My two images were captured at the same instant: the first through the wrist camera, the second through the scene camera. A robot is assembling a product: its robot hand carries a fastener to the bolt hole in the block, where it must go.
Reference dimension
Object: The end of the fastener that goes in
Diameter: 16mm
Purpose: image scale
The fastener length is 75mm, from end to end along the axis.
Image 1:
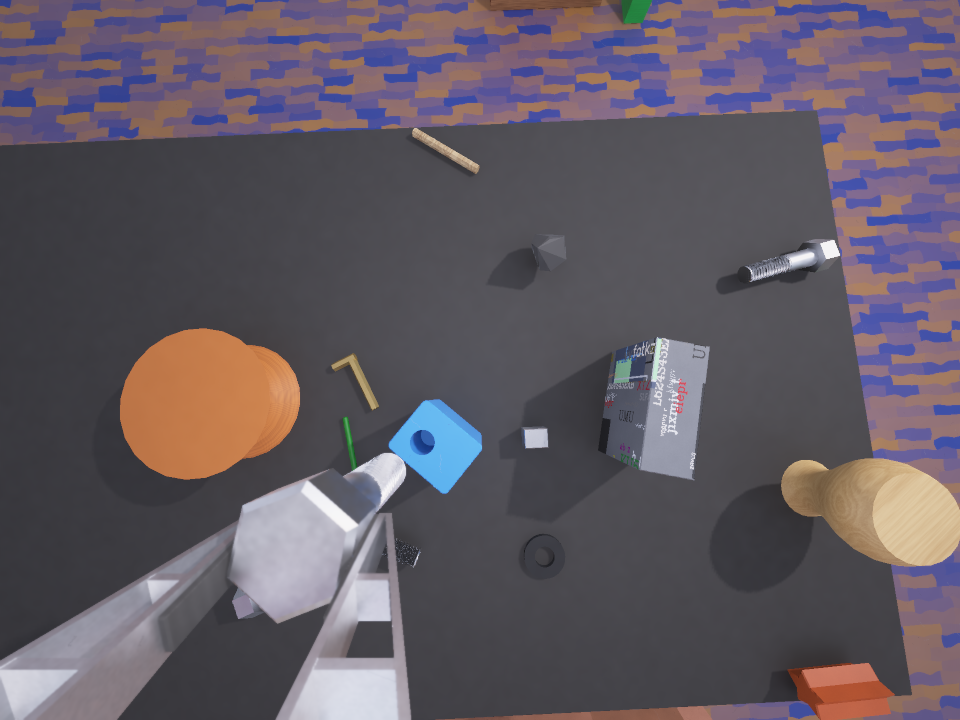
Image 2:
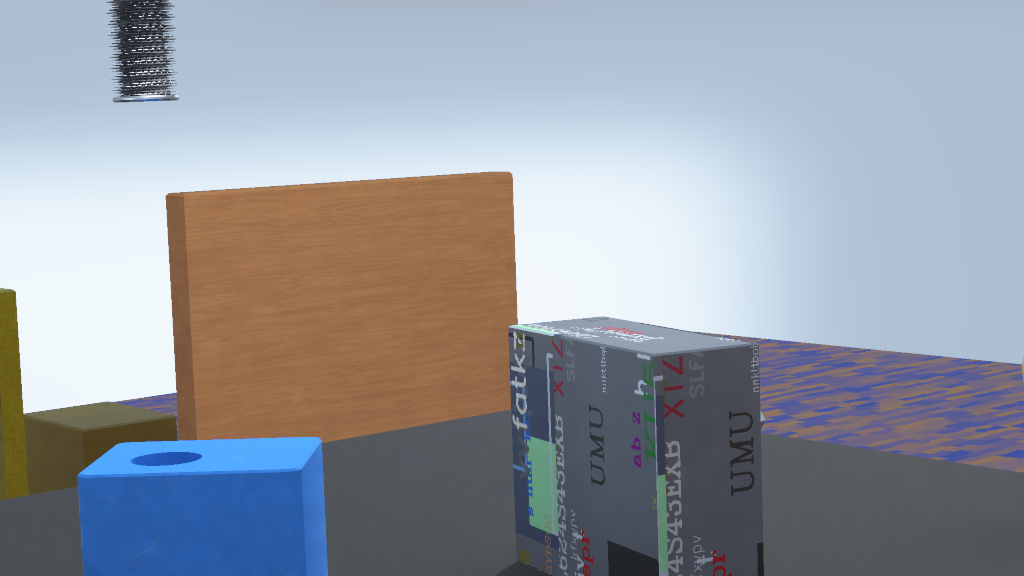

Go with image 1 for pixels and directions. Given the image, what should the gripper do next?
It's lined up and straight, so guide it straight in.
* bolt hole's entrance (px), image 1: (422, 442)
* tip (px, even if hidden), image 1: (388, 471)
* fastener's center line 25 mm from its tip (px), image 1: (368, 487)
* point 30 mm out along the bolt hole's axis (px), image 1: (413, 449)
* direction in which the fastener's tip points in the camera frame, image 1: [0.00, 0.10, 0.99]
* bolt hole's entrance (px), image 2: (166, 458)
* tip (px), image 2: (146, 101)
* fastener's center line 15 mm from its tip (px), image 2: (142, 36)
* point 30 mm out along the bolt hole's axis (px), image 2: (159, 333)
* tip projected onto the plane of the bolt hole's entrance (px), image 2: (166, 458)
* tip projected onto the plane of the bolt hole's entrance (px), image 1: (422, 442)

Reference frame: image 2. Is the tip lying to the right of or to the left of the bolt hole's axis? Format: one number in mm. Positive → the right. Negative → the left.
0
